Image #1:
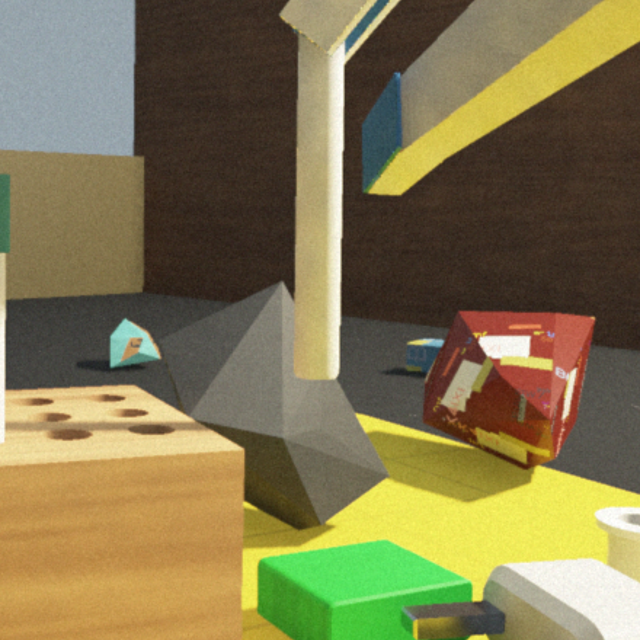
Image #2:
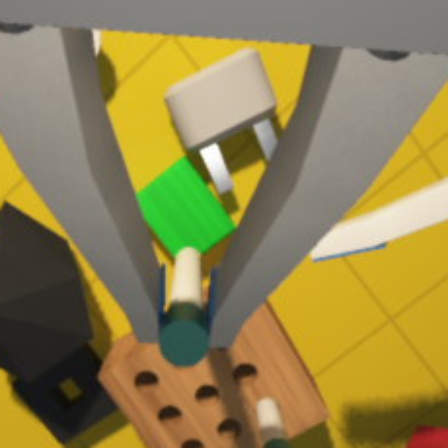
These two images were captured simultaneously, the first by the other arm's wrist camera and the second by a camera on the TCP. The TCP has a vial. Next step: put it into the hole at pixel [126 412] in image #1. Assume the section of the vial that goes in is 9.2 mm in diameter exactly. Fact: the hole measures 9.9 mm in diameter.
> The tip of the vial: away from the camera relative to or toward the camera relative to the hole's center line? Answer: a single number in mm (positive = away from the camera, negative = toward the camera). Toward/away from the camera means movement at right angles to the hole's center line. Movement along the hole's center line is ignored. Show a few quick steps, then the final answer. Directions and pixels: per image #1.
Image #1: tip at [315, 376], hole at [126, 412]
Image #2: tip at [188, 260], hole at [184, 360]
Let g be the gap along the axis, d the offset away from image #1's camera, and s the offset to the right in image #1
s ≈ 40.2 mm
In image #1 it looks 7.8 mm out along the axis: 0.98 g + 0.2 d - 0.02 s = 7.8
In image #2 it looks -0.3 mm across the axis (right is positive): -0.98 d - 0.21 s = -0.3
Solving: g = 10.5 mm, d = -8.3 mm
So: -8.3

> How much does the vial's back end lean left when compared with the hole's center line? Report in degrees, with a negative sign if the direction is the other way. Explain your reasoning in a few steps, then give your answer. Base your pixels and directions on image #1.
Tip at [315, 376]
50 mm back along its center line: [319, 135]
If it were straight, that would be at [319, 135]
The difference has a component of 0.0 px left
At about 4.91 px/mm, that's 0.0 / 4.91 = 0.0 mm
Its back end leans asin(0.0 / 50) = 0° that way
So: 0

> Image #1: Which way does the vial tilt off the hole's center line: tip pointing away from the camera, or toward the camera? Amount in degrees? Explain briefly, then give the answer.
If it were straight, the vial would be seen about 81° from end-on
It's seen about 81° from end-on
Its back end leans 81 - 81 = 0°
So: 0 degrees
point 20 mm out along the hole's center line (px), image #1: [127, 322]
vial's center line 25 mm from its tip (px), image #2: [187, 276]
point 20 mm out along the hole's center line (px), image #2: [183, 379]
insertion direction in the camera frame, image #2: [0.00, -0.38, 0.92]
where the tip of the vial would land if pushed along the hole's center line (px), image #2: [189, 254]
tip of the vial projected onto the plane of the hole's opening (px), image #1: [315, 426]

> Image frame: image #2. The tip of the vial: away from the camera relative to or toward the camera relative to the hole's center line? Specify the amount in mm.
41.1 mm toward

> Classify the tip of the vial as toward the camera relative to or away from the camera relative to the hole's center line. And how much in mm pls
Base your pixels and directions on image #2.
41.1 mm toward
